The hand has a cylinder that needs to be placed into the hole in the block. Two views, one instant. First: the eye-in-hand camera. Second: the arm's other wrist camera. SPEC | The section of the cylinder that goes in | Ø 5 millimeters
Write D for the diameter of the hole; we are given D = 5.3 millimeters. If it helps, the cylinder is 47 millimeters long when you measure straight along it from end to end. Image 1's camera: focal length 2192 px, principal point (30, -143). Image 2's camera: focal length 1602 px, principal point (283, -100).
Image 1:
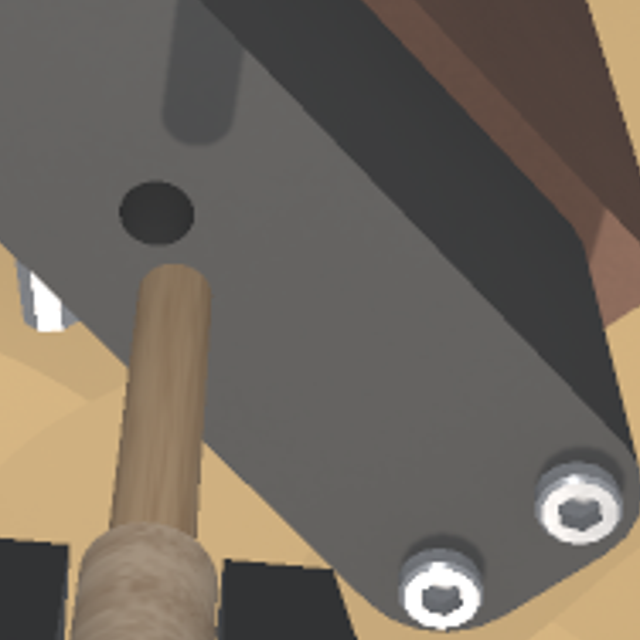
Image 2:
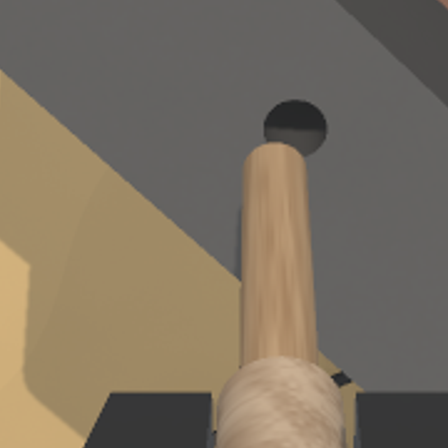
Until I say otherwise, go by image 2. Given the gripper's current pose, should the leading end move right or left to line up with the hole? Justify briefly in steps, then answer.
Leading end at (274, 171), hole at (295, 129)
Gap along the axis ≈ 9.1 mm
Pushed straight in, it lands at (275, 121)
Its miss has a component of 20.1 px left
Scale that way ≈ 12.07 px/mm
Offset = 20.1 / 12.07 = 1.7 mm
=> Right
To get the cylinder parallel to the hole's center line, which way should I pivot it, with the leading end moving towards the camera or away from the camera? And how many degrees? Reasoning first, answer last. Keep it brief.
If it were straight, the cylinder would be seen about 27° from end-on
It's seen about 29° from end-on
Its back end leans 29 - 27 = 2° away from the camera, so its leading end points towards the camera
=> Away, 2°
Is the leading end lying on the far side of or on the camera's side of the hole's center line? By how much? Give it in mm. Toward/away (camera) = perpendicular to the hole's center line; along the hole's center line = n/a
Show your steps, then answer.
Image 2: leading end at (274, 171), hole at (295, 129)
Image 1: leading end at (175, 295), hole at (156, 213)
Let g be the gap along the axis, d the offset away from image 2's camera, and s the offset to the right in image 2
s ≈ -1.7 mm
In image 2 it looks 3.2 mm out along the axis: 0.43 g + 0.9 d + 0.01 s = 3.2
In image 1 it looks 5.4 mm out along the axis: 0.52 g - 0.85 d + 0.02 s = 5.4
Solving: g = 9.1 mm, d = -0.8 mm
=> Camera's side, 0.8 mm
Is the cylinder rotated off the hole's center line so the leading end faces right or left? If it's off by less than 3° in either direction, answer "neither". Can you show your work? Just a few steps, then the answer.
Leading end at (274, 171)
30 mm back along its center line: (280, 416)
If it were straight, that would be at (272, 402)
The difference has a component of 7.4 px right
At about 16.79 px/mm, that's 7.4 / 16.79 = 0.4 mm
Its back end leans asin(0.4 / 30) = 1° that way, so its leading end points left
=> neither
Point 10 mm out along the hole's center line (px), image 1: (150, 292)
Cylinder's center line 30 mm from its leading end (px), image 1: (147, 587)
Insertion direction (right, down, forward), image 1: [0.10, -0.38, 0.92]
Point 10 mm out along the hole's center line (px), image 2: (296, 185)
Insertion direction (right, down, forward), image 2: [0.00, -0.30, 0.96]
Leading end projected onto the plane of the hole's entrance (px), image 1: (179, 224)
